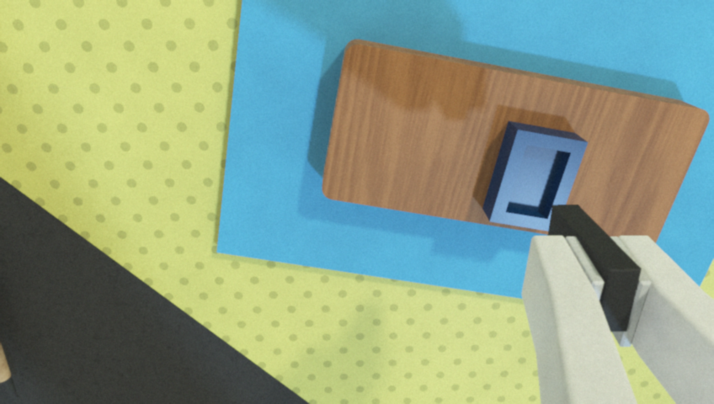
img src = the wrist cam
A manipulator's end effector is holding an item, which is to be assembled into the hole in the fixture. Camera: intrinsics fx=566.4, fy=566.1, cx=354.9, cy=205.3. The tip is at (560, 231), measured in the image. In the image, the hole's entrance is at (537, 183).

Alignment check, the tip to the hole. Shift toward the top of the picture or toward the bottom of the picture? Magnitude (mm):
1.2 mm down

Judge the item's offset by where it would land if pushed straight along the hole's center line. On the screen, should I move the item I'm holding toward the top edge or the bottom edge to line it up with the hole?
bottom

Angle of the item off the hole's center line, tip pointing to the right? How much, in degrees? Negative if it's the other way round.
-1

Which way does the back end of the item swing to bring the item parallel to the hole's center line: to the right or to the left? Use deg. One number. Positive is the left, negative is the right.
+1

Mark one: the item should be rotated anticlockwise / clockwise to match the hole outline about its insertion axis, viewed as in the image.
clockwise

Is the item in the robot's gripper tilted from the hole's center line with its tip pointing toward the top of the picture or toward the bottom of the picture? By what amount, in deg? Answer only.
1° up
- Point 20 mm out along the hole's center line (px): (561, 209)
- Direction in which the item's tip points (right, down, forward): [-0.04, -0.41, 0.91]
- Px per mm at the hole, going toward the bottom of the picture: 3.2
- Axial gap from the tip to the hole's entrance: 35.4 mm
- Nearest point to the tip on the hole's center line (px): (583, 235)
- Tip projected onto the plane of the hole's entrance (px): (518, 179)
